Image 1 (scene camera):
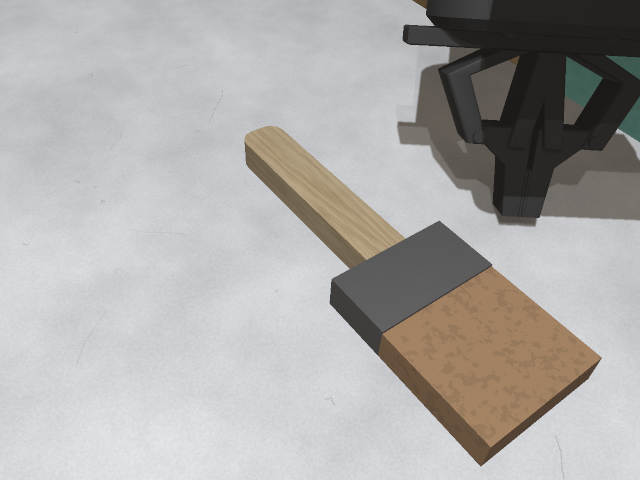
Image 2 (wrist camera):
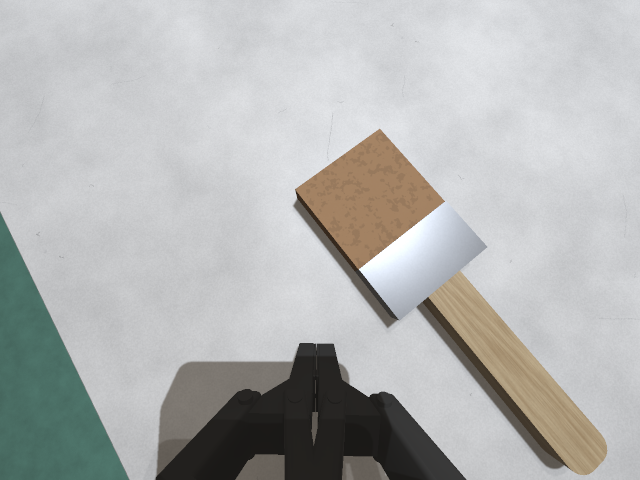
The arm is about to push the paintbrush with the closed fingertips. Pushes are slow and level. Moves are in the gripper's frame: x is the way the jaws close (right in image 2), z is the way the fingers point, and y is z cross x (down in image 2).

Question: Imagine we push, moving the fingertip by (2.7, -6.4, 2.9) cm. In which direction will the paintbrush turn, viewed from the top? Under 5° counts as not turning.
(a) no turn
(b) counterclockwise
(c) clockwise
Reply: c

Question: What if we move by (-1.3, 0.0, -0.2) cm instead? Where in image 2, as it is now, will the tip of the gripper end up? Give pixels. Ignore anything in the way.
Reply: (286, 362)

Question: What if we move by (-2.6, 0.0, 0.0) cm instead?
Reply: (255, 358)

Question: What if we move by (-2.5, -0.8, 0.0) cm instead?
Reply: (256, 342)

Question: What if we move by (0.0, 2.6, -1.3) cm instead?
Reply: (314, 438)
